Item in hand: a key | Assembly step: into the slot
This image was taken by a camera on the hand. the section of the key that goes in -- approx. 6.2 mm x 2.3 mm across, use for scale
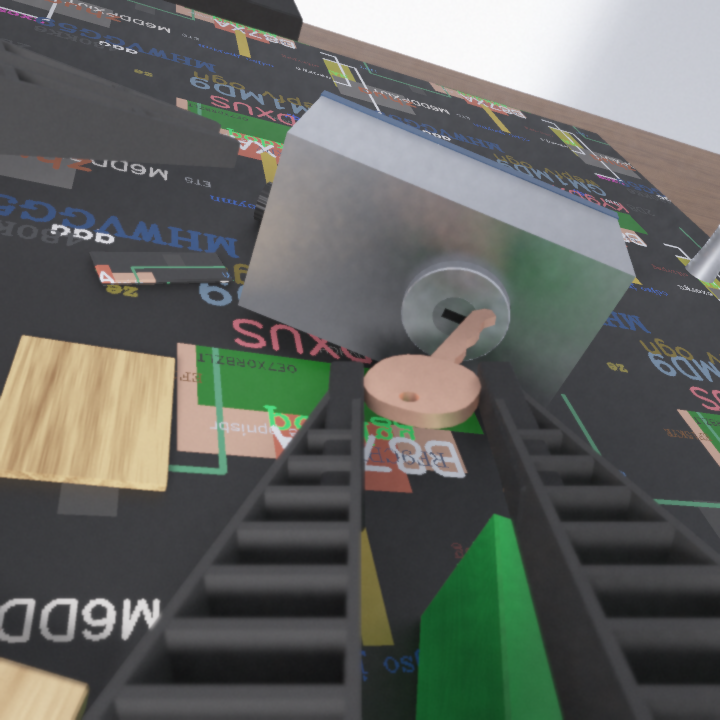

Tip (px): (487, 313)
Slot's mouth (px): (454, 317)
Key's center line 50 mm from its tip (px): (411, 400)
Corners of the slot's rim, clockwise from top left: (445, 307), (468, 317), (464, 326), (440, 316)
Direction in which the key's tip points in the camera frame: [0.45, -0.40, 0.80]
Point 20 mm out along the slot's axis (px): (449, 357)
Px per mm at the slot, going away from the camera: 3.2
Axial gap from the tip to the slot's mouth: 7 mm
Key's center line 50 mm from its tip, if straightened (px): (480, 439)
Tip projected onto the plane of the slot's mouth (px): (488, 300)
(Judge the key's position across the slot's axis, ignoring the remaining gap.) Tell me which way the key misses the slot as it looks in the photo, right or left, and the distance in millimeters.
Right, 8 millimeters
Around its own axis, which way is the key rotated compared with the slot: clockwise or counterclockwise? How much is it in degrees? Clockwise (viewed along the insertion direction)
Counterclockwise, 19°
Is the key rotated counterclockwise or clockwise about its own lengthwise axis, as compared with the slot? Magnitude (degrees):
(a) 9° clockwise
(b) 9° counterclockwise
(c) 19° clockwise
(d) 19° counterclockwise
d
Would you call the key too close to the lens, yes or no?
Yes
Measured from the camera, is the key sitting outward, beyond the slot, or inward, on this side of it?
Inward
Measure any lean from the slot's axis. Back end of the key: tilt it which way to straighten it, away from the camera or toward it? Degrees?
Away from the camera, 7°
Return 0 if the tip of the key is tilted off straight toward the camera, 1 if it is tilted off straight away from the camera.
1
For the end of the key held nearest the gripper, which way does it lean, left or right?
left
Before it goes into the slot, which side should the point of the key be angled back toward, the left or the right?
It should be angled back toward the left.
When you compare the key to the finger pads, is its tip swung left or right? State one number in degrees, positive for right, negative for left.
+27
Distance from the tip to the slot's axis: 10 mm
